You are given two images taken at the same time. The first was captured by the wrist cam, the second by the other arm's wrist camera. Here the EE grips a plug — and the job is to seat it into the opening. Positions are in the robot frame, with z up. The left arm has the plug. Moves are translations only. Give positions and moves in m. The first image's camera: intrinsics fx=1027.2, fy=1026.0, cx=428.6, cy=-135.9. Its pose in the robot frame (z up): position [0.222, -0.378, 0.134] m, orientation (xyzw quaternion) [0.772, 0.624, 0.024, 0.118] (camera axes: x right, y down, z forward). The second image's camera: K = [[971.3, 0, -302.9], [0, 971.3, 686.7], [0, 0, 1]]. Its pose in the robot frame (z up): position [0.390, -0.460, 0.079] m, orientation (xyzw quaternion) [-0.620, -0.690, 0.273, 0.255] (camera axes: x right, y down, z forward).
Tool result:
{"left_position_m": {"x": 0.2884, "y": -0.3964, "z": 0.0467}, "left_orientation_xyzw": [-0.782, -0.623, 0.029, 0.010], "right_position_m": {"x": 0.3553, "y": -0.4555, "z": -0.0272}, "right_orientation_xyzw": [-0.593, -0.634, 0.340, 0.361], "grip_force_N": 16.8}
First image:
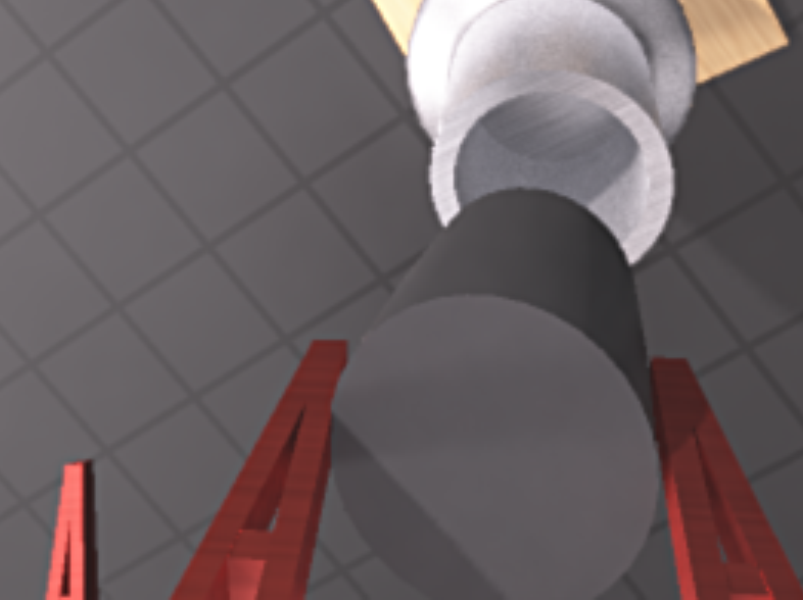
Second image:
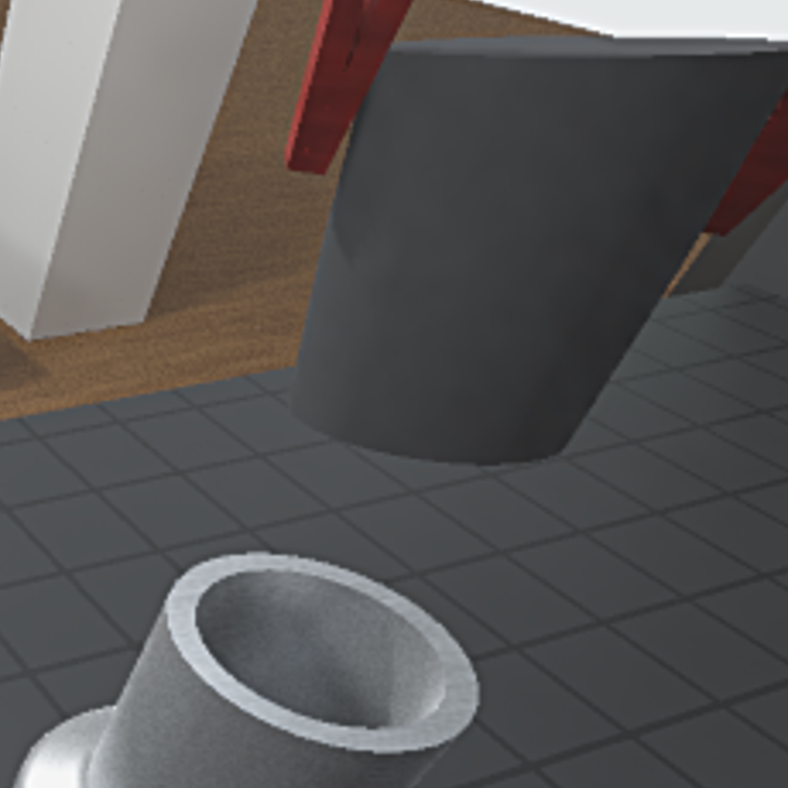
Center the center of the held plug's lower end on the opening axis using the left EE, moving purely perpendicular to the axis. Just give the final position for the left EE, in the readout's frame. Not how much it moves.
{"x": 0.2912, "y": -0.3945, "z": 0.0467}

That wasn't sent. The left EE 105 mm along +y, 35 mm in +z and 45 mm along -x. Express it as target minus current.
{"x": -0.0450, "y": 0.1050, "z": 0.0350}
